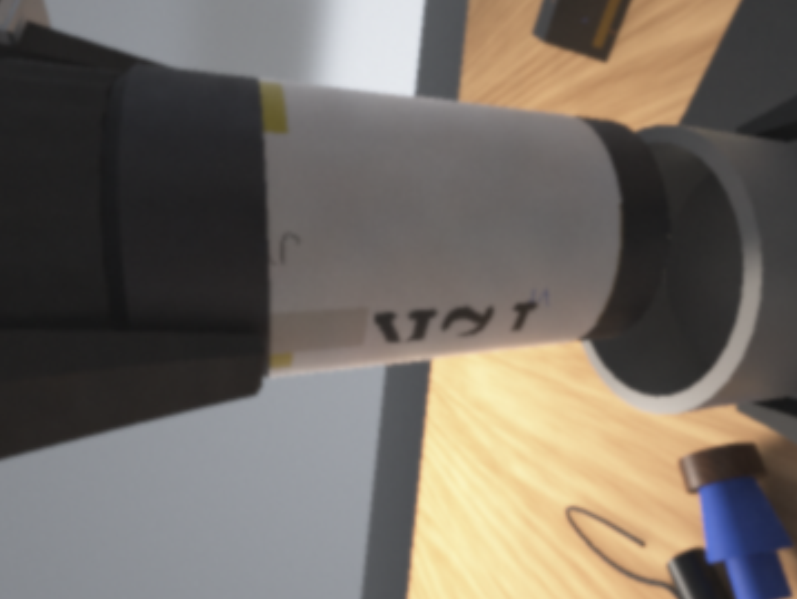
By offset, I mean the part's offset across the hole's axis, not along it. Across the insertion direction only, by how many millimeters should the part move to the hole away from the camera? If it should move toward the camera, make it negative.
-8 mm
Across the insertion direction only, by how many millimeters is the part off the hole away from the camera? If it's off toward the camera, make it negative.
+8 mm
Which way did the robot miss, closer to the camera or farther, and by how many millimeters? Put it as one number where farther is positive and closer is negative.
+8 mm
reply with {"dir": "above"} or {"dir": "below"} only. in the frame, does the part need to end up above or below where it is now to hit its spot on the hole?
{"dir": "below"}
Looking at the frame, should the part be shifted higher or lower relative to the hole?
Lower
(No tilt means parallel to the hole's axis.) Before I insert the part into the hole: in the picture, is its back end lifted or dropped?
Dropped
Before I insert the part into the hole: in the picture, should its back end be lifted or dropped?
Lifted
